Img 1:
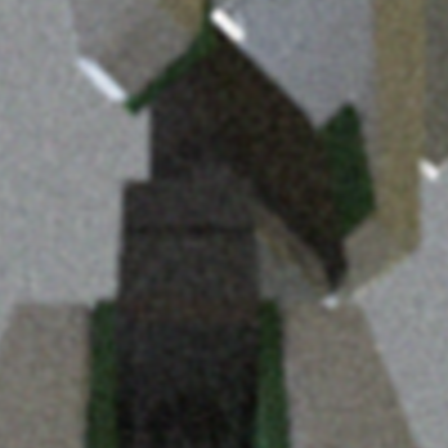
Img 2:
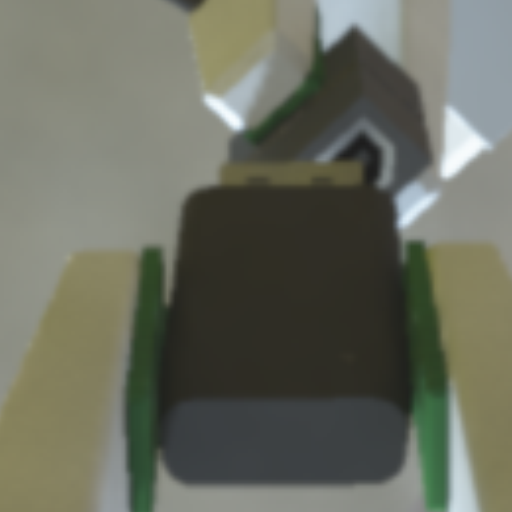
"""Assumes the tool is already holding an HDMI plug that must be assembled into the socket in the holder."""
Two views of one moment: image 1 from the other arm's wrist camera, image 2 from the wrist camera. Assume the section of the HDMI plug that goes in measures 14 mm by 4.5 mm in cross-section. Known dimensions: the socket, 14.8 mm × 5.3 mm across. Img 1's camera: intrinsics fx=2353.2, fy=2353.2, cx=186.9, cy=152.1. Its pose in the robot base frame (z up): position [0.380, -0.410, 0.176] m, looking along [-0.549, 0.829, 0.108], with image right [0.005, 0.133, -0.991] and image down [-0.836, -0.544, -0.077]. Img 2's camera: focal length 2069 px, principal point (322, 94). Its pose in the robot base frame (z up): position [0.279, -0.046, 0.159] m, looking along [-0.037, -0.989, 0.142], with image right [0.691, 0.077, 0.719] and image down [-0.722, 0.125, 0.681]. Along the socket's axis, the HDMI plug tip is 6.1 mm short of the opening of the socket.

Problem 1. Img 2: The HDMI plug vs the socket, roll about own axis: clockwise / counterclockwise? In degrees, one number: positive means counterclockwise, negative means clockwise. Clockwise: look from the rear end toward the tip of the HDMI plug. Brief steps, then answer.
Across its tip, its midline runs from (220, 182) to (361, 181)
Matched to the socket, that would run from (241, 225) to (341, 137)
So it's rolled about 44° clockwise
Answer: -44

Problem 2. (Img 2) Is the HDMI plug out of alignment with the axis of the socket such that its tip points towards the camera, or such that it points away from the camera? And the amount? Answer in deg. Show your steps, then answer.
If it were straight, the HDMI plug would be seen about 23° from end-on
It's seen about 26° from end-on
Its rear end leans 26 - 23 = 3° away from the camera, so its tip points towards the camera
Answer: towards, 3°

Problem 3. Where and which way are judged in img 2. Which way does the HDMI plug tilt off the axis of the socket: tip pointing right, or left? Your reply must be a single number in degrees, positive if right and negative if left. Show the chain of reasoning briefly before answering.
Tip at (291, 181)
30 mm back along its center line: (286, 332)
If it were straight, that would be at (295, 319)
The difference has a component of 9.1 px left
At about 11.6 px/mm, that's 9.1 / 11.6 = 0.8 mm
Its rear end leans asin(0.8 / 30) = 2° that way, so its tip points right
Answer: 2

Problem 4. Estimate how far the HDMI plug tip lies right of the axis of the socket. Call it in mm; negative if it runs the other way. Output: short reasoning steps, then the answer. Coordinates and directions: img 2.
Tip at (291, 181), socket at (329, 192)
Gap along the axis ≈ 6.1 mm
Pushed straight in, it lands at (290, 158)
Its miss has a component of 36.9 px left
Scale that way ≈ 9.73 px/mm
Offset = 36.9 / 9.73 = 3.8 mm
Answer: -3.8

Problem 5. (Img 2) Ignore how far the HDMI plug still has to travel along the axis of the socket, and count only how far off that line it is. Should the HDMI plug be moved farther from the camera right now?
Yes
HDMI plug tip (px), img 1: (253, 261)
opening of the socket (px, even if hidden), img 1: (187, 290)
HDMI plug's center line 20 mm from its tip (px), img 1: (244, 182)
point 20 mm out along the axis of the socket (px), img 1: (187, 197)
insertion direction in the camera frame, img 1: [0.00, 0.37, -0.93]
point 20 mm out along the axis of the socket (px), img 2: (335, 278)
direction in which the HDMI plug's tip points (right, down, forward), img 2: [0.00, -0.39, 0.92]
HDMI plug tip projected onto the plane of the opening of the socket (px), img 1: (255, 291)
